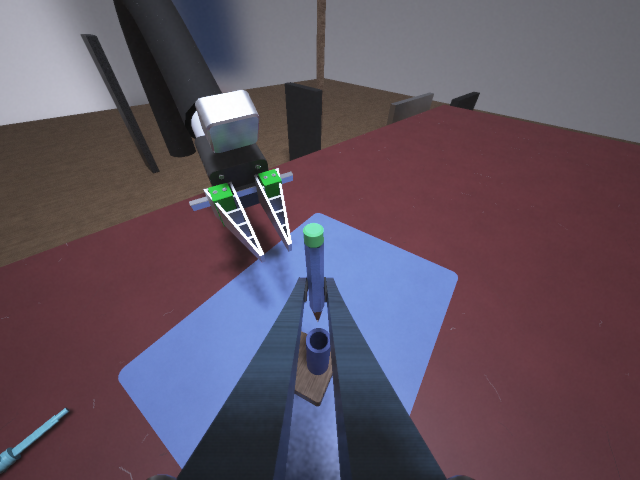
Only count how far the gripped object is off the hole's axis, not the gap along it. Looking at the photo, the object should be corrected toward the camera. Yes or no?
Yes
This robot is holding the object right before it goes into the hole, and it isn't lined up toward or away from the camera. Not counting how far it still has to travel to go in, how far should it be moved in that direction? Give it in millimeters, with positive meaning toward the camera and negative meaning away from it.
+8.9 mm
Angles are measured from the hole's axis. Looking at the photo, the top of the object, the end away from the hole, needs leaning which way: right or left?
right
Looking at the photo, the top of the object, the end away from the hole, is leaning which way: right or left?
left
